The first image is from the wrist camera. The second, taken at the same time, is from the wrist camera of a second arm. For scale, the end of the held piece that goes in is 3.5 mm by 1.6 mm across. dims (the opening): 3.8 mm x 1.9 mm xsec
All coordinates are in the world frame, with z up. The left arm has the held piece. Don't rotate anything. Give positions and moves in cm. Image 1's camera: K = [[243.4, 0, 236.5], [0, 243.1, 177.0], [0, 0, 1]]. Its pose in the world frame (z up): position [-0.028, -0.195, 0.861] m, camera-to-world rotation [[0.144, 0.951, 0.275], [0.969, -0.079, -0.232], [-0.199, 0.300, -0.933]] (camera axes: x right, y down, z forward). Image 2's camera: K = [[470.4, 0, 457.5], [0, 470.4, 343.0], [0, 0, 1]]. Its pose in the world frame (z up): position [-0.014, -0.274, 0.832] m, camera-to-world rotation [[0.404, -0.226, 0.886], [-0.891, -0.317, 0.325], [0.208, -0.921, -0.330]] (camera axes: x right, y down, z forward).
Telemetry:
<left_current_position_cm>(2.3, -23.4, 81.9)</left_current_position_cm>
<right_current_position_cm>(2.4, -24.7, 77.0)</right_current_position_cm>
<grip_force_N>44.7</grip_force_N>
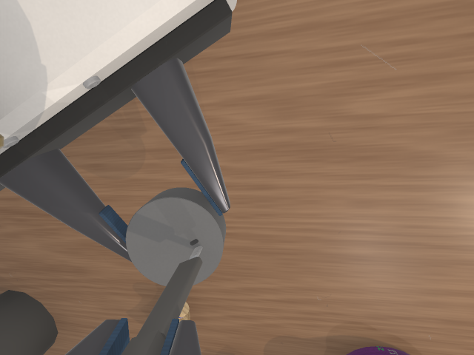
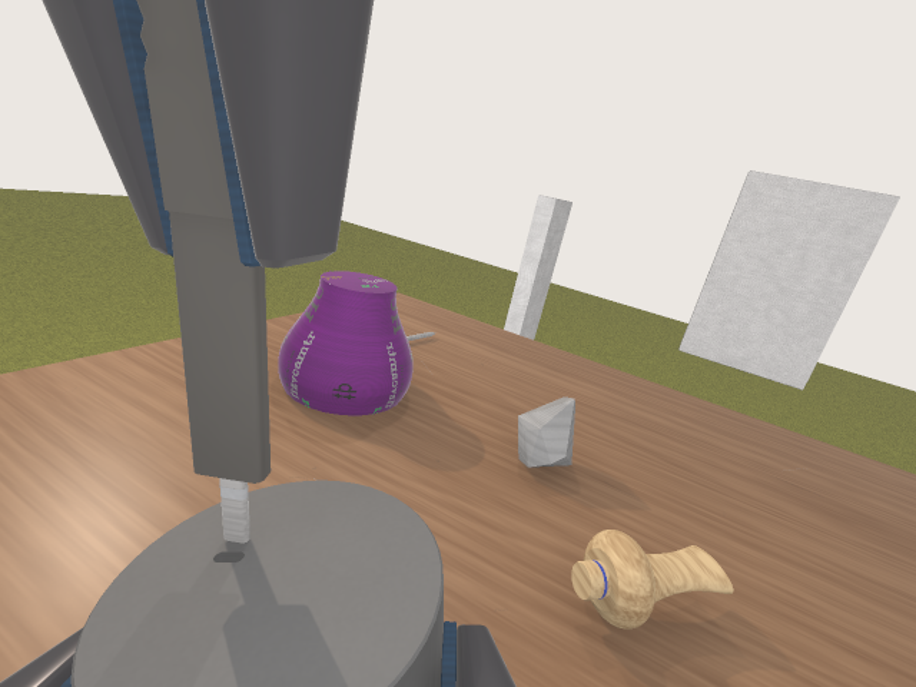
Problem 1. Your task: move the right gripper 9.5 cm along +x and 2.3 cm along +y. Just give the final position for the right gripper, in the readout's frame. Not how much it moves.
(11.9, -22.4, 77.0)
